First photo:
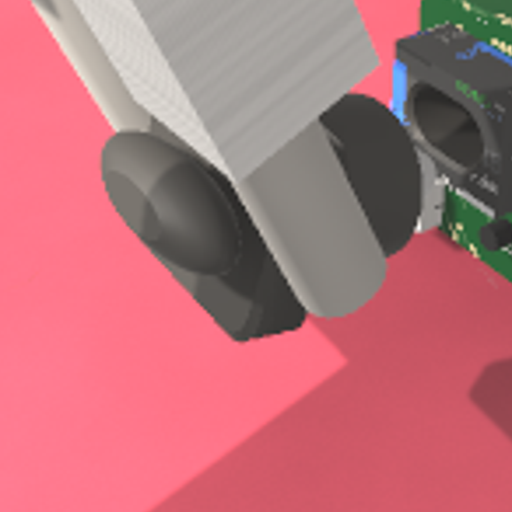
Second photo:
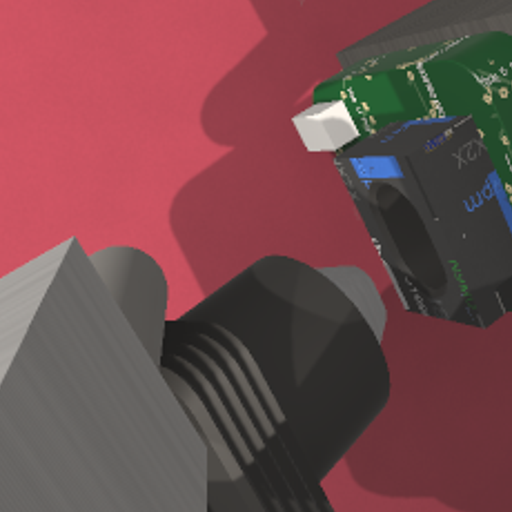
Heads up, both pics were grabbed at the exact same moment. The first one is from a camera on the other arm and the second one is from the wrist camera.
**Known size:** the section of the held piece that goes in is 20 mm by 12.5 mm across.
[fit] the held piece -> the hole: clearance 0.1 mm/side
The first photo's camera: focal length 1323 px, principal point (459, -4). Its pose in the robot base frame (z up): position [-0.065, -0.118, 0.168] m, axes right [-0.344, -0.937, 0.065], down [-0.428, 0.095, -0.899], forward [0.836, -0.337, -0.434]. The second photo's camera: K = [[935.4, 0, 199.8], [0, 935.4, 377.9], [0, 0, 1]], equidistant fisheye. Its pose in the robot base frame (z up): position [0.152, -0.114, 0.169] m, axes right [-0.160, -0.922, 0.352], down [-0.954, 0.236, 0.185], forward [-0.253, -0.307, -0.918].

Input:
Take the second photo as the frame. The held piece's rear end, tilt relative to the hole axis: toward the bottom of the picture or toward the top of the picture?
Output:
Down

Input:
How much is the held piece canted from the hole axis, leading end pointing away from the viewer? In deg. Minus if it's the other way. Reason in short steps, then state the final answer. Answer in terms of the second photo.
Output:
If it were straight, the held piece would be seen about 67° from end-on
It's seen about 54° from end-on
Its rear end leans 67 - 54 = 13° toward the viewer, so its leading end points away from the viewer
Answer: +13

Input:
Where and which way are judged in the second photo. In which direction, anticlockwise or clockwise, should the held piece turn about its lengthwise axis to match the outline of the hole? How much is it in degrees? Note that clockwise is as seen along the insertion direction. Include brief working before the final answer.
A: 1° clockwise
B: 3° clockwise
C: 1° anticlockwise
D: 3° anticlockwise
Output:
Across its leading end, its midline runs from (350, 265) to (377, 324)
Matched to the hole, that would run from (348, 265) to (378, 324)
So it's rolled about 3° clockwise
Answer: D

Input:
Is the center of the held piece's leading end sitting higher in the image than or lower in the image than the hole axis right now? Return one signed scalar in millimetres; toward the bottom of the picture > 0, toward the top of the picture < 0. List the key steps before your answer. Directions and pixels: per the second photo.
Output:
Leading end at (363, 295), hole at (407, 240)
Gap along the axis ≈ 10.4 mm
Pushed straight in, it lands at (410, 262)
Its miss has a component of 19.7 px toward the bottom of the picture
Scale that way ≈ 6.05 px/mm
Offset = 19.7 / 6.05 = 3.3 mm
Answer: +3.3

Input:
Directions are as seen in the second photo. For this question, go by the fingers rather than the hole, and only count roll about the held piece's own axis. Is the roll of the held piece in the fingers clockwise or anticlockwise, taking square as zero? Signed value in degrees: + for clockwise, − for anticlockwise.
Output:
+3

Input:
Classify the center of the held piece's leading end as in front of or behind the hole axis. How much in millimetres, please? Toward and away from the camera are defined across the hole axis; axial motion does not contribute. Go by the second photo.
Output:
Behind, 3.9 mm
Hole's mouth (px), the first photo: (443, 128)
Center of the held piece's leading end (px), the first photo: (414, 167)
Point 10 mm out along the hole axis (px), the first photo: (401, 144)
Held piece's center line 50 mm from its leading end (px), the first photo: (176, 199)
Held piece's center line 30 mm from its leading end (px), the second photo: (243, 407)
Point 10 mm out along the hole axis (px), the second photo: (361, 272)
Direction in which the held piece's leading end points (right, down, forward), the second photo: [0.68, -0.60, 0.42]
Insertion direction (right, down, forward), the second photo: [0.81, -0.56, 0.20]
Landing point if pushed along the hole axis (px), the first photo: (458, 150)
